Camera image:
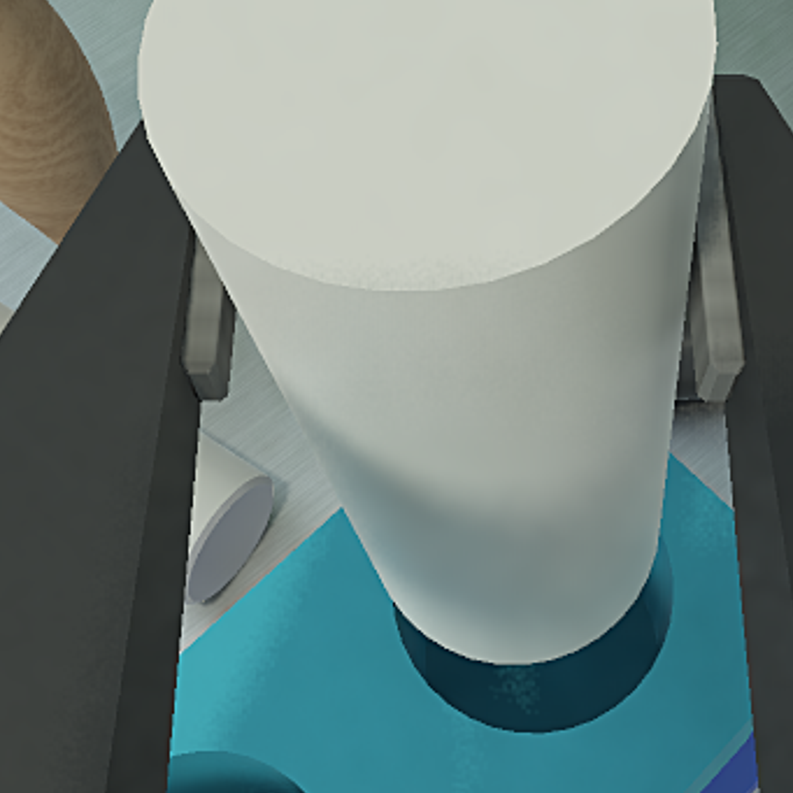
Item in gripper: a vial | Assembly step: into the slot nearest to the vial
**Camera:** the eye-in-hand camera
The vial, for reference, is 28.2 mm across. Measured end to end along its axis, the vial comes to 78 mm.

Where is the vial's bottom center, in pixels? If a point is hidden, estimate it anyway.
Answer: (513, 515)
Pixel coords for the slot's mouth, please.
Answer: (531, 582)
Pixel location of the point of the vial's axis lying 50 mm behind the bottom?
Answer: (470, 286)
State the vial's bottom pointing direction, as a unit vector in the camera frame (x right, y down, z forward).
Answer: [0.09, 0.53, 0.85]
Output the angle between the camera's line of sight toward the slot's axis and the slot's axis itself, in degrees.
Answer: 14°
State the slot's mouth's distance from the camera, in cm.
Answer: 15.0 cm
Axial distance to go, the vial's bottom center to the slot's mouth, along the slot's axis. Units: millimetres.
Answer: Unclear when looking along the axis: about 2 to 18 mm. A look from the side would help.
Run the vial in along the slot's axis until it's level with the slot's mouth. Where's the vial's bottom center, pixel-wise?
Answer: (520, 559)
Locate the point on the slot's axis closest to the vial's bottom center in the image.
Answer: (526, 541)
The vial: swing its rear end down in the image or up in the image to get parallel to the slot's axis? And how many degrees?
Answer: 0°
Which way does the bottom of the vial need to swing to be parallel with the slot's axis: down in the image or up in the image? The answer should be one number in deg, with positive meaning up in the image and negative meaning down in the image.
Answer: 0
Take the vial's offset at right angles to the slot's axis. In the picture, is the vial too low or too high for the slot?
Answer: It's too high in the picture.
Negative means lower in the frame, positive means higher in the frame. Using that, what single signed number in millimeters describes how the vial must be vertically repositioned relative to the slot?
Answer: -2.5 mm
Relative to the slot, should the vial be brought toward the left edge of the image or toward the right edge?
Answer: It should be brought toward the right edge.
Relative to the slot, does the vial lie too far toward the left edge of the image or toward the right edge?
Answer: It lies too far toward the left edge.
